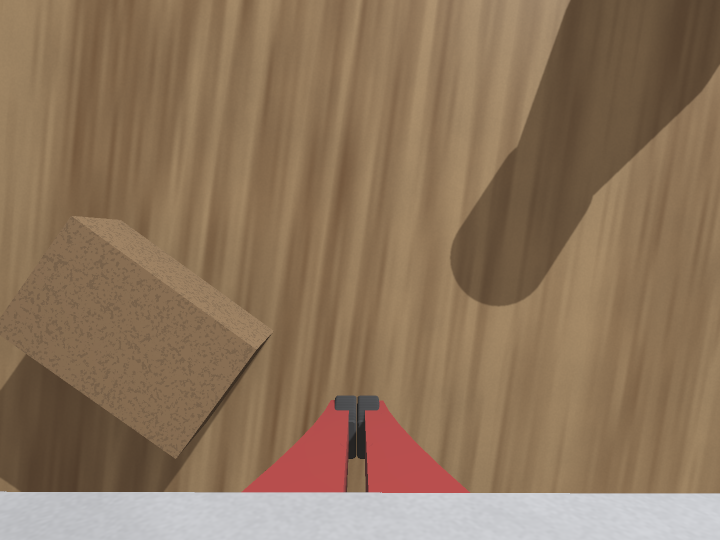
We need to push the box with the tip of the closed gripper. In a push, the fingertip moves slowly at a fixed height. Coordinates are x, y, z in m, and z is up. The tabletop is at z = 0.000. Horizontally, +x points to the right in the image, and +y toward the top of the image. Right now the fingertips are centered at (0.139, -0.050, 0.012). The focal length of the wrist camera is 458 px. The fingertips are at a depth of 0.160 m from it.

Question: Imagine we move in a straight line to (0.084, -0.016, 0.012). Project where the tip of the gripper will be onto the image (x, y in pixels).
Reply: (197, 316)

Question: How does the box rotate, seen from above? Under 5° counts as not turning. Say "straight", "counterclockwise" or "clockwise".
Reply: counterclockwise

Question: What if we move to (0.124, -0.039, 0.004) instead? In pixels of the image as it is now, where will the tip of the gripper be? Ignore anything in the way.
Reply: (316, 374)

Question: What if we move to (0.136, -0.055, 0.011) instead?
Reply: (347, 425)

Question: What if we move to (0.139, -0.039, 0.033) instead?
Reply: (356, 402)

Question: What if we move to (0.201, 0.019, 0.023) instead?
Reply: (553, 211)
